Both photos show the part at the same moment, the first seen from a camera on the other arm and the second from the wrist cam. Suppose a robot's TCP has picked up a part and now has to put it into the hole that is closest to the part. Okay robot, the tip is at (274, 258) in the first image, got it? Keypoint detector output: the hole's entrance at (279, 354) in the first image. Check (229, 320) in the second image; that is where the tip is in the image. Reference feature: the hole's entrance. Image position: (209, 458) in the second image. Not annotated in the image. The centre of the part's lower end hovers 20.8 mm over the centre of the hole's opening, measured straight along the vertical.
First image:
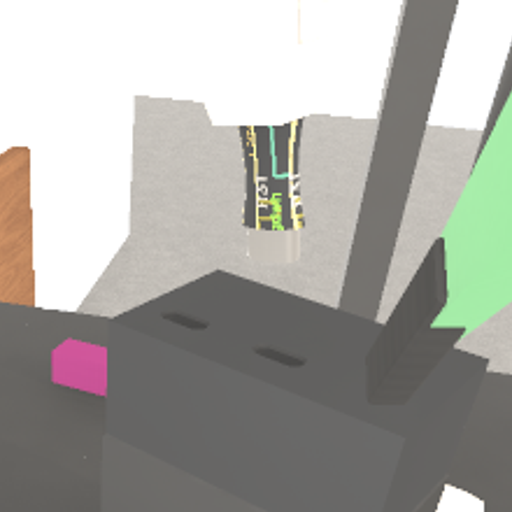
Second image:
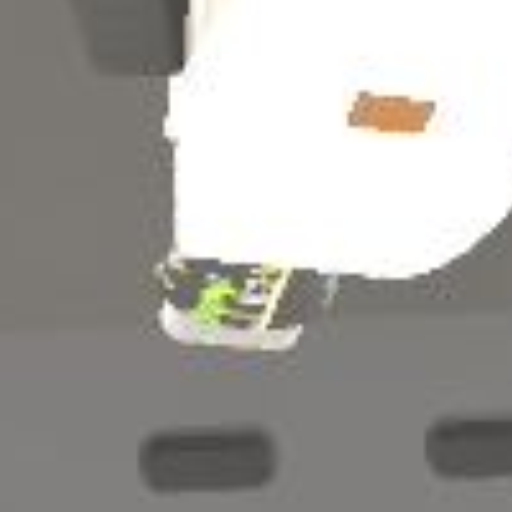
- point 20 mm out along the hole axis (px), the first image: (296, 259)
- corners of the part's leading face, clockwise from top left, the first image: (246, 259), (259, 252), (302, 257), (289, 264)
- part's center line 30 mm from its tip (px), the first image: (268, 75)
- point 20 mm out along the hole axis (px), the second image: (203, 386)
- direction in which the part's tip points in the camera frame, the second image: [-0.23, 0.33, 0.91]
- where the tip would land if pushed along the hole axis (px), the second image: (231, 402)
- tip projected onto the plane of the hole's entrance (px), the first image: (257, 359)

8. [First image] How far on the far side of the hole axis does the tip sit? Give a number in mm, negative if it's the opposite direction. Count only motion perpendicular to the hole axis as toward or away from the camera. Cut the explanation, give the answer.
-3

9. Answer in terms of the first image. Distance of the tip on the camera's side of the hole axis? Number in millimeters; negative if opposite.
3

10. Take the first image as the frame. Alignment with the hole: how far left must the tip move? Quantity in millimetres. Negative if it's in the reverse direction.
-4

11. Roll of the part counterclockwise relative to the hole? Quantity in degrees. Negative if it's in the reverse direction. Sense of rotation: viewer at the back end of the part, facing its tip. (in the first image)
-4

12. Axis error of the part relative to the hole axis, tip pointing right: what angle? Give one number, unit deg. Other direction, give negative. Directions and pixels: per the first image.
11

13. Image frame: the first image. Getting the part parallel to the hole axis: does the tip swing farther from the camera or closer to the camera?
farther

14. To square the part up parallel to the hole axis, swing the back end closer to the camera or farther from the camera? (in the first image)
closer
